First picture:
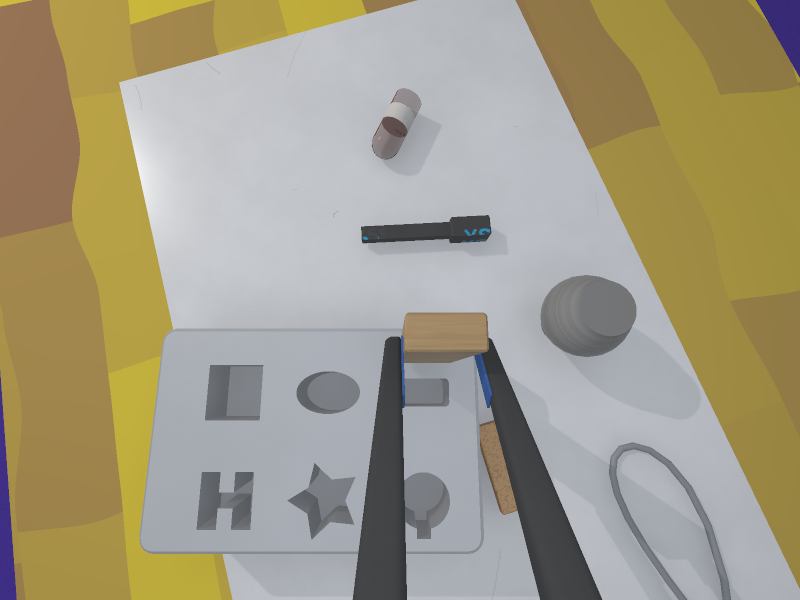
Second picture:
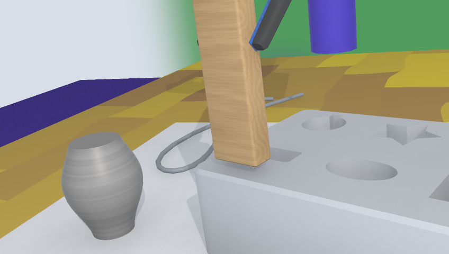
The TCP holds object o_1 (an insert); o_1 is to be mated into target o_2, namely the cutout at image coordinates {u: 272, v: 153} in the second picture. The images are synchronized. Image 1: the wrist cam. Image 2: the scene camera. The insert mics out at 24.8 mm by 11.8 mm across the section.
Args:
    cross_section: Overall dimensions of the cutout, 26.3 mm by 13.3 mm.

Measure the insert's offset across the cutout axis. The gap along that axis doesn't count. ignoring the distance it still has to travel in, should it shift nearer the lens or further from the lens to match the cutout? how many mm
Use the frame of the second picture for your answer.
further from the lens, 13.9 mm
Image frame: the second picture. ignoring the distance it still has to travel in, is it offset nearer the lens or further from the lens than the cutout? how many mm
nearer the lens, 13.9 mm
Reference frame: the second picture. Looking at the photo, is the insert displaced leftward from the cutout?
Yes
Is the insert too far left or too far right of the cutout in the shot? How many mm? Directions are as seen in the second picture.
Left, 14.3 mm
